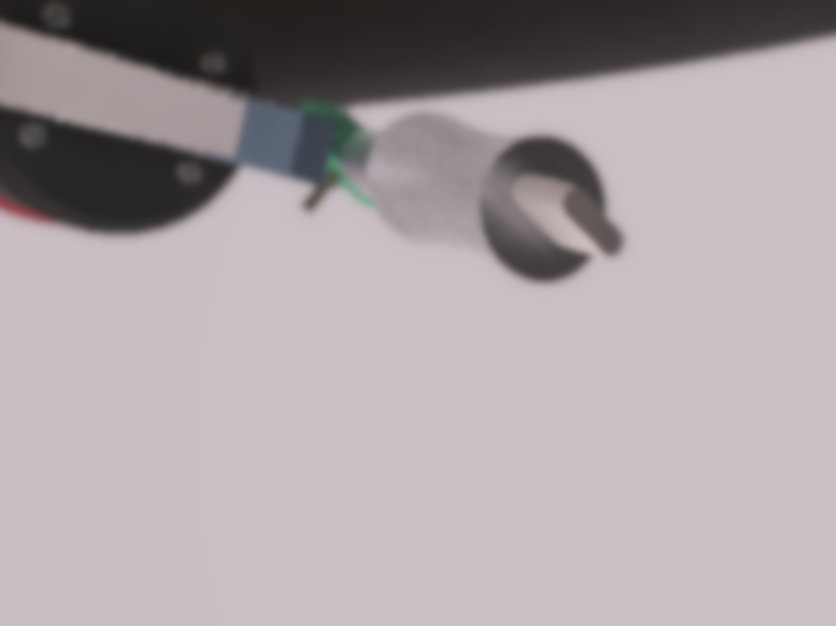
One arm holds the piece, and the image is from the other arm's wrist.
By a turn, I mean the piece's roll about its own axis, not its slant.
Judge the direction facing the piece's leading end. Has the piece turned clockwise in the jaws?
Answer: Yes
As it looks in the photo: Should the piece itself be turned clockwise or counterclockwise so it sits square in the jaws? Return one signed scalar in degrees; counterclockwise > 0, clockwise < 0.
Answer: 27
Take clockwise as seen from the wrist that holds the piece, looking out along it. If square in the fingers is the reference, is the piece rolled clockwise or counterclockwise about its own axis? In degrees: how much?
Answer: 27° counterclockwise
